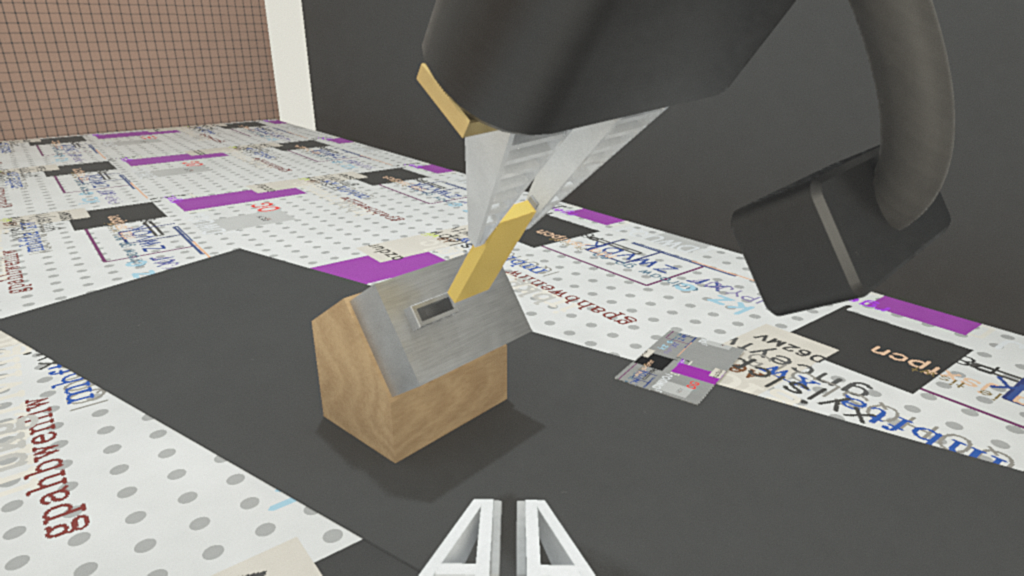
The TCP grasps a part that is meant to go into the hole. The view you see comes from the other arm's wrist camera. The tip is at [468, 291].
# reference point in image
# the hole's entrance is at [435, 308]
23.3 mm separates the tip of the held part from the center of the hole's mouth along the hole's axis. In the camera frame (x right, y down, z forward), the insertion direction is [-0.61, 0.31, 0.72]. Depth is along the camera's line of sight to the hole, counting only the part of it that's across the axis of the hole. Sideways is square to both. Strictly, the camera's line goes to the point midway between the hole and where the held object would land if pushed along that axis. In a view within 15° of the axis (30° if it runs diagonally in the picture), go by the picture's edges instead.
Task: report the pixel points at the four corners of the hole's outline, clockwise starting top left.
[416, 308], [448, 296], [454, 308], [422, 321]
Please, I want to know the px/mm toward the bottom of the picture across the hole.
2.1
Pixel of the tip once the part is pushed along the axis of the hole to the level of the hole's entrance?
[440, 306]
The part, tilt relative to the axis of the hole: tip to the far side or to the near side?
far side
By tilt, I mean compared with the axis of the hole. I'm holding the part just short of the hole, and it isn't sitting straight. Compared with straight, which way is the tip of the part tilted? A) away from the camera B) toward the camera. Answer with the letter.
A
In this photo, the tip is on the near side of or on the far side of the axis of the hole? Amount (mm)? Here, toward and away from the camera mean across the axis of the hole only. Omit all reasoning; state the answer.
far side, 3 mm
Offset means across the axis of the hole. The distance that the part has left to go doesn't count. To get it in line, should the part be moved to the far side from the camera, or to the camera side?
To the camera side, 3 mm.
